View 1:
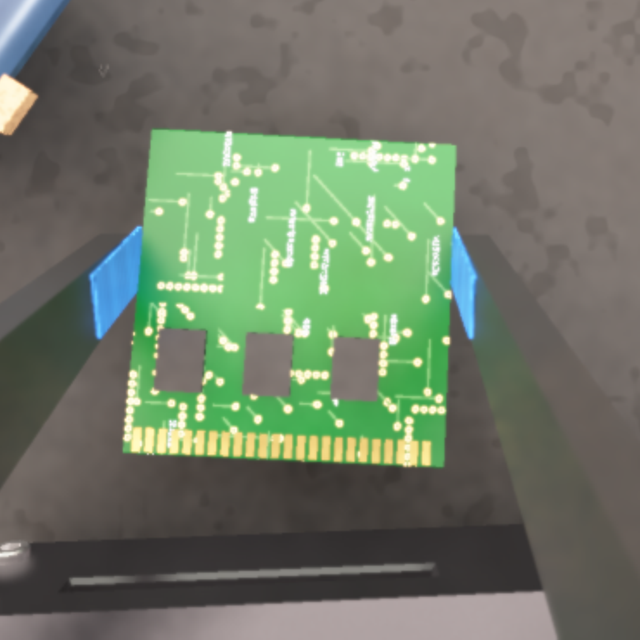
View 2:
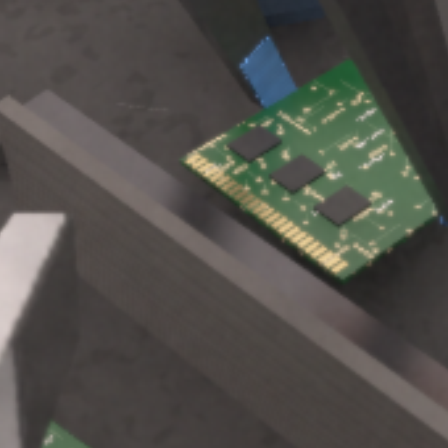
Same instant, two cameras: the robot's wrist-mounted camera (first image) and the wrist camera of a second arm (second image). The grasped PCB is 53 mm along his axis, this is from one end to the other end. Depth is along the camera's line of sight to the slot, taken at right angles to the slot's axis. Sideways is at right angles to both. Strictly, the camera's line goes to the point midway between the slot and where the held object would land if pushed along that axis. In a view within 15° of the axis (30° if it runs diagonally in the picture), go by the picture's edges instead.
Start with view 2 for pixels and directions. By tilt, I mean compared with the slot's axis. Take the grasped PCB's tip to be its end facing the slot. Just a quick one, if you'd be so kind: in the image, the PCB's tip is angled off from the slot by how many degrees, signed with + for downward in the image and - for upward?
-5.7°
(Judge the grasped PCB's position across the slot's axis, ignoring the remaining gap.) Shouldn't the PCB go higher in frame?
Yes
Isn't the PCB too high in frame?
No
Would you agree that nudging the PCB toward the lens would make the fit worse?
No
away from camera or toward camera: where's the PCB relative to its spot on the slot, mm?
away from camera, 6.2 mm
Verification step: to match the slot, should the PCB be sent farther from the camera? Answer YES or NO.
NO
